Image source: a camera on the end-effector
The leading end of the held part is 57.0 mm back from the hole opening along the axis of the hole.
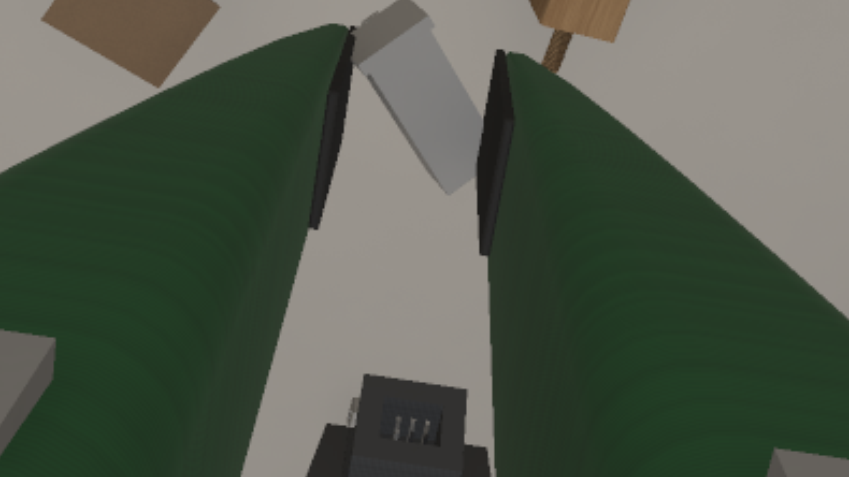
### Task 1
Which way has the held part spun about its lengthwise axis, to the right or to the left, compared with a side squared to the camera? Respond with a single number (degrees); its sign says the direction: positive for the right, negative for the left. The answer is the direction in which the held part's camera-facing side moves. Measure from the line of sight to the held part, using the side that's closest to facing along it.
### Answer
7
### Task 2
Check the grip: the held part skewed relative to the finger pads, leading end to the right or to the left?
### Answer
Right
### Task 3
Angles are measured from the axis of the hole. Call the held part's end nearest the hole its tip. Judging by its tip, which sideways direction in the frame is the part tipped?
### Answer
Right
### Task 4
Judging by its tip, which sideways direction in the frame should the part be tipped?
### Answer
Left
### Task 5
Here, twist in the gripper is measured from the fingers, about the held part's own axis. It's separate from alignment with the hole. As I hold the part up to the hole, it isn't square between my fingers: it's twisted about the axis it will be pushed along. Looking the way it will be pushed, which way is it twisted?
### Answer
Counterclockwise
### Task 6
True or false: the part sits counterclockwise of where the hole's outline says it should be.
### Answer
True.
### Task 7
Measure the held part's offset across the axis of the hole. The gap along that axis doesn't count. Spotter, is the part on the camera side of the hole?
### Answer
No
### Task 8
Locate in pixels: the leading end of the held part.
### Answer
(465, 164)
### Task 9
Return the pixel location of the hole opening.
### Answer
(411, 421)
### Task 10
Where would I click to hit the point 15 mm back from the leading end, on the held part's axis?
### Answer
(420, 90)
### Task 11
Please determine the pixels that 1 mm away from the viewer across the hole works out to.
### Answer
5.1
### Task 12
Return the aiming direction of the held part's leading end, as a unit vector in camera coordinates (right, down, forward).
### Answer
[0.43, 0.74, 0.51]
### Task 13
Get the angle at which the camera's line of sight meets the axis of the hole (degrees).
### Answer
35
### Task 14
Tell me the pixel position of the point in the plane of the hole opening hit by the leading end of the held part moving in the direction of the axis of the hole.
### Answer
(413, 404)
